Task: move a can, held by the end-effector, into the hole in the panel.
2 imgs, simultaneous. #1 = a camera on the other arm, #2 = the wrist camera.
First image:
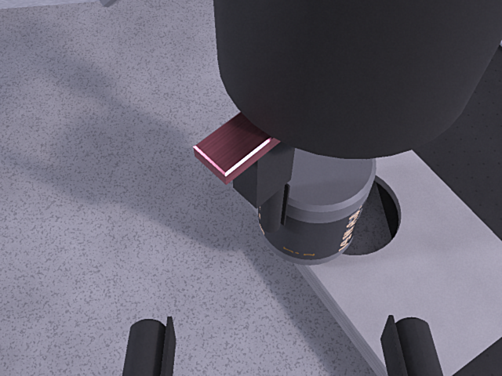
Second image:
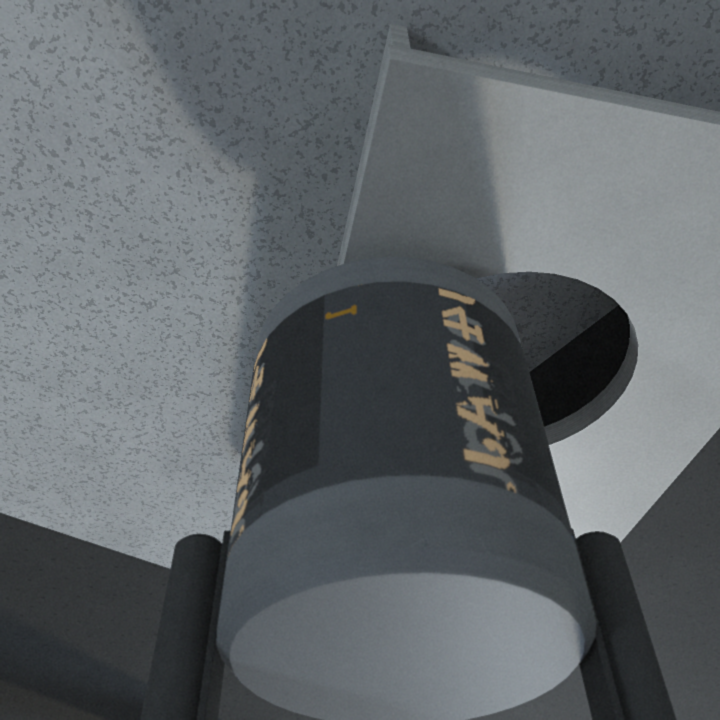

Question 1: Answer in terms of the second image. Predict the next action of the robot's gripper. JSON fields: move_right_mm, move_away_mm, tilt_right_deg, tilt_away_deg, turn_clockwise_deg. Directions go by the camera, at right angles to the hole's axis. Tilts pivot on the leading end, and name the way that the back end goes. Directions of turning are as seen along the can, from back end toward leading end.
{"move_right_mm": 22.9, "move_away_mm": 14.9, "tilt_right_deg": 0, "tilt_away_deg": 1, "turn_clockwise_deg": 0}
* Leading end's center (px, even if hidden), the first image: (306, 222)
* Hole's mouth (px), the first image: (350, 209)
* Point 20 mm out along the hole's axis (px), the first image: (356, 190)
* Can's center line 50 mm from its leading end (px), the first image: (315, 170)
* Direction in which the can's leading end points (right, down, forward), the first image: [0.01, 0.52, 0.86]
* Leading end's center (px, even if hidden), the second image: (387, 358)
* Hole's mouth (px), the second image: (504, 375)
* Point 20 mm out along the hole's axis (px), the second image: (521, 450)
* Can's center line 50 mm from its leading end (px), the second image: (401, 595)
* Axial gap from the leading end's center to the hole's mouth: 5 mm
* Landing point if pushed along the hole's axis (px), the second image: (386, 341)
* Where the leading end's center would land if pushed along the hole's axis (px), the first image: (305, 226)
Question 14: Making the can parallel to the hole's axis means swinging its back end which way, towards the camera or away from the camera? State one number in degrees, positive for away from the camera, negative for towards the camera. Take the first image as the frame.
0
